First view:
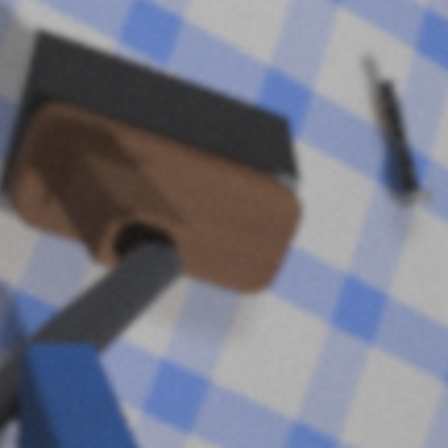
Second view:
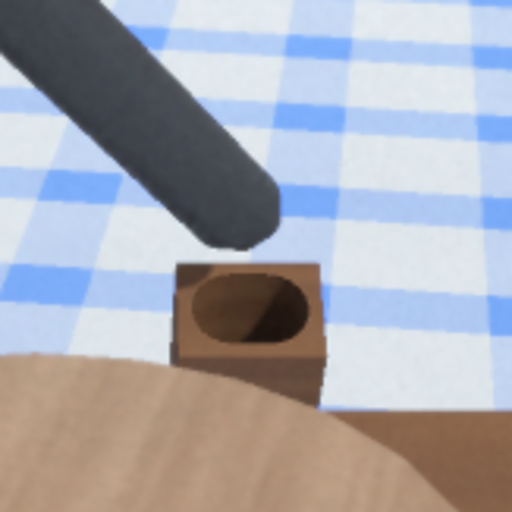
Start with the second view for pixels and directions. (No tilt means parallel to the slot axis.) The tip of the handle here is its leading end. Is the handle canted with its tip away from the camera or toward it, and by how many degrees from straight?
Tip away from the camera, 11.4°

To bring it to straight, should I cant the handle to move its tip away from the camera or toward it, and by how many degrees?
Tip toward the camera, 11.4°

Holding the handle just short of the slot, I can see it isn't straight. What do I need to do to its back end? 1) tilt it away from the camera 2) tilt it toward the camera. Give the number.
1

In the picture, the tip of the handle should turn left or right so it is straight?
left

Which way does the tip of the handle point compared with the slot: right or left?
Right

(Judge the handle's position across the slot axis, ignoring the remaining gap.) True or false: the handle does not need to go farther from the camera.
True

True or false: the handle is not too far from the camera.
False

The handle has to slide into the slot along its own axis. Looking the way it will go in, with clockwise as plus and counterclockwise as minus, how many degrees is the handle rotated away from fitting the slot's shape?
-18.3°
